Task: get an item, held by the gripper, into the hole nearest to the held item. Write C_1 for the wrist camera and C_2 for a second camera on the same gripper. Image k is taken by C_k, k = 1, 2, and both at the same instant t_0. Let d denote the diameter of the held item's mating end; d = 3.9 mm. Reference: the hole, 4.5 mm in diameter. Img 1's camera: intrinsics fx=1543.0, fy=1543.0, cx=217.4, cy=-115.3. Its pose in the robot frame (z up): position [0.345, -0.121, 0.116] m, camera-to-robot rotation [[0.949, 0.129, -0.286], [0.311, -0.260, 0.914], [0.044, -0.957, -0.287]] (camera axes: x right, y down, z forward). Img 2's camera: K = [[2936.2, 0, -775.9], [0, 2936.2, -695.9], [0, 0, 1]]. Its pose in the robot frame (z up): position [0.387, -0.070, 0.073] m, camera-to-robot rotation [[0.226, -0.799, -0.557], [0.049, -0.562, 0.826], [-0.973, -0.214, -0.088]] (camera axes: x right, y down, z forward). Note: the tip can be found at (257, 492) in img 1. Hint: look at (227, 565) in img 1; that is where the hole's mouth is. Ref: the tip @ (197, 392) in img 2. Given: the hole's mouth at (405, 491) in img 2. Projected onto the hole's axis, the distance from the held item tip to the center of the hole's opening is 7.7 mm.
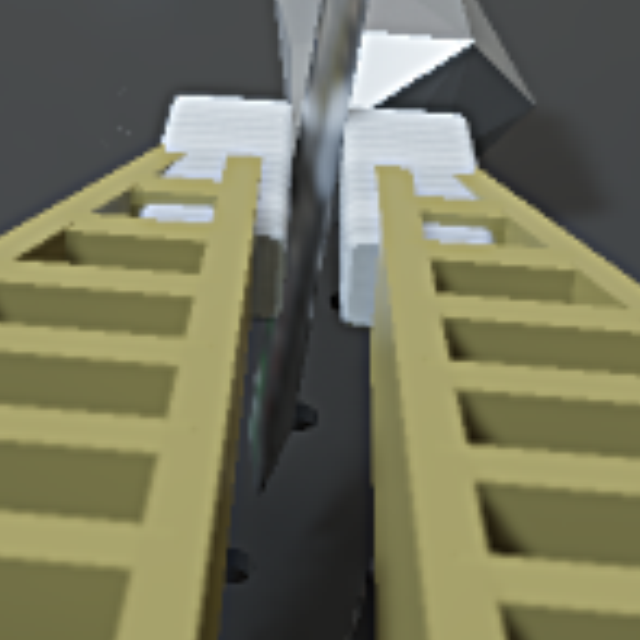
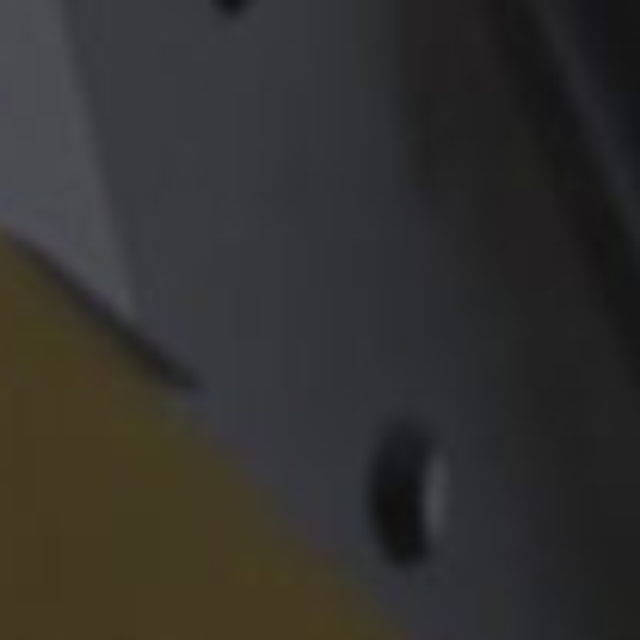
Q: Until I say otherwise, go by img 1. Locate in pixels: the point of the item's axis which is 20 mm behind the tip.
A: (298, 263)
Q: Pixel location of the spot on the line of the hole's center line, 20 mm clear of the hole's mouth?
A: (238, 365)
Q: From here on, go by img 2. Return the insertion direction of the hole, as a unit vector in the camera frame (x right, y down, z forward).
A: [0.97, 0.21, 0.09]
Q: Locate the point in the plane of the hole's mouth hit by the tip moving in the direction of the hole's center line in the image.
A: (431, 437)
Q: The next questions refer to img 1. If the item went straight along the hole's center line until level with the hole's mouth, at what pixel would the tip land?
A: (253, 567)
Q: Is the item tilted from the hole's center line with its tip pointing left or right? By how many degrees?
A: 7° left
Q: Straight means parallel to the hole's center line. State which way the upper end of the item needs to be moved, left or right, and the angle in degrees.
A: Left, 7 degrees
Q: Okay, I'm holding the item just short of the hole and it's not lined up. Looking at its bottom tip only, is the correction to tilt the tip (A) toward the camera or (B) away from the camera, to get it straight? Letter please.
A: B
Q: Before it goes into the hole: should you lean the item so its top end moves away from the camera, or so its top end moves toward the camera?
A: toward
